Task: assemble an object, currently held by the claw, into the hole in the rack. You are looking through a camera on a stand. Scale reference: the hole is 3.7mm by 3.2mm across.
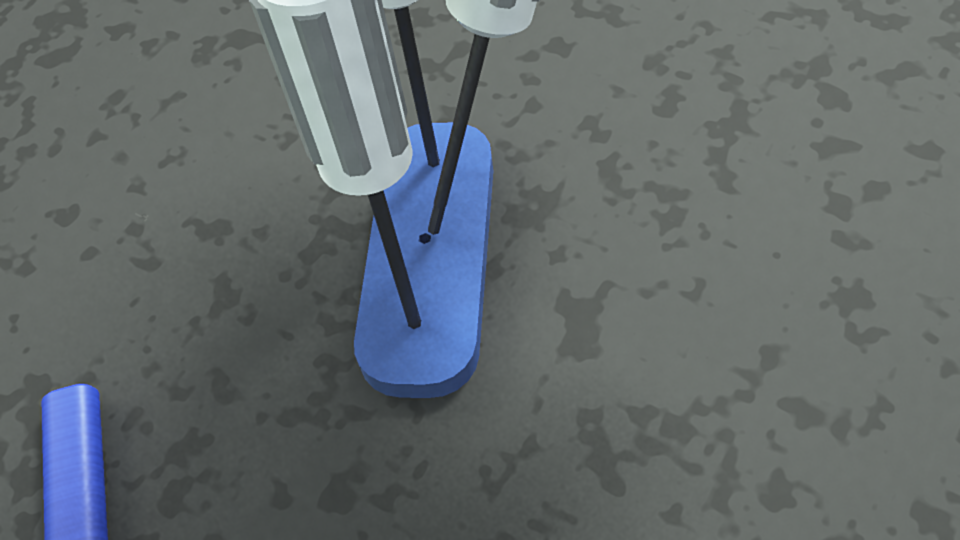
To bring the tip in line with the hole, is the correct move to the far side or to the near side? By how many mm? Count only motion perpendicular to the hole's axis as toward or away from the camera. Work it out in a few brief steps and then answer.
Tip at (433, 230), hole at (424, 238)
Gap along the axis ≈ 2.2 mm
Pushed straight in, it lands at (434, 235)
Its miss has a component of 0.6 px to the far side
Scale that way ≈ 3.04 px/mm
Offset = 0.6 / 3.04 = 0.2 mm
So: Near side, 0.2 mm

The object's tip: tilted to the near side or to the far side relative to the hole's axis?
Near side

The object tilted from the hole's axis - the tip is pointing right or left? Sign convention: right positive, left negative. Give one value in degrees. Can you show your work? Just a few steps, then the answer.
Tip at (433, 230)
50 mm back along its center line: (471, 78)
If it were straight, that would be at (402, 99)
The difference has a component of 72.8 px right
At about 4.45 px/mm, that's 72.8 / 4.45 = 16.4 mm
Its top leans asin(16.4 / 50) = 19° that way, so its tip points left
So: -19
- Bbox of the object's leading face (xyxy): [427, 226, 439, 235]
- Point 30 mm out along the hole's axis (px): (406, 166)
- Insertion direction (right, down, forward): [0.10, 0.55, 0.83]
